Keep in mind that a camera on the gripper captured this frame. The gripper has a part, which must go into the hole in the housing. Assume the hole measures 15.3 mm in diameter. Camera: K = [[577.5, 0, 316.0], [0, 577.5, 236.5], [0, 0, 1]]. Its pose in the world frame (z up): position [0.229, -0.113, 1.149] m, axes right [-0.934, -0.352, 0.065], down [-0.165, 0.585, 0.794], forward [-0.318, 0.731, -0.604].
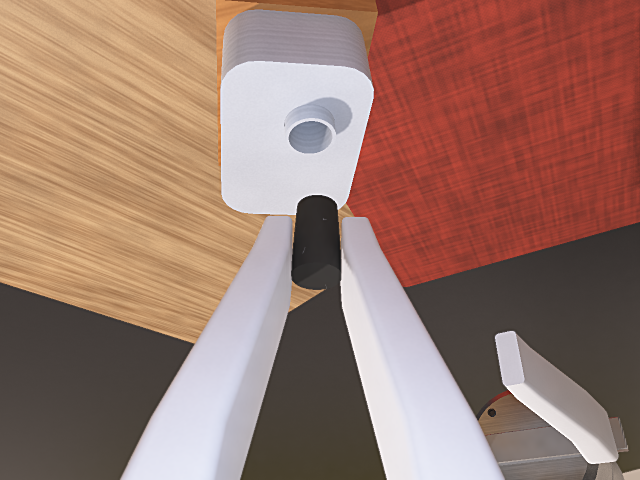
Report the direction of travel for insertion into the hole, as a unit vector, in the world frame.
[0.00, 0.00, -1.00]
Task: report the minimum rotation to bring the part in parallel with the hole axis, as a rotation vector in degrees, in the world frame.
[3, -4, 0]
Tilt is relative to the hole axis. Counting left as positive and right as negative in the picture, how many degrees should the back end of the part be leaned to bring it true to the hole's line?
-4°
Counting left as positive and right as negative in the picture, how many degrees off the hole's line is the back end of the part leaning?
4°
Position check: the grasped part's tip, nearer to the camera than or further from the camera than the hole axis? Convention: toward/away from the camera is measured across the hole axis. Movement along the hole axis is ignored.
further
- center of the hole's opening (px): (310,137)
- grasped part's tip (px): (317,207)
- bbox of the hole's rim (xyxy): [288, 121, 332, 153]
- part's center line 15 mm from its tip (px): (316,244)
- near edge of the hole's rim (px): (309,121)
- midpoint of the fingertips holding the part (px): (316,248)
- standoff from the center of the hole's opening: 25 mm
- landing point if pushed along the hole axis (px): (312,153)
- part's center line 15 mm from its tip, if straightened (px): (320,243)
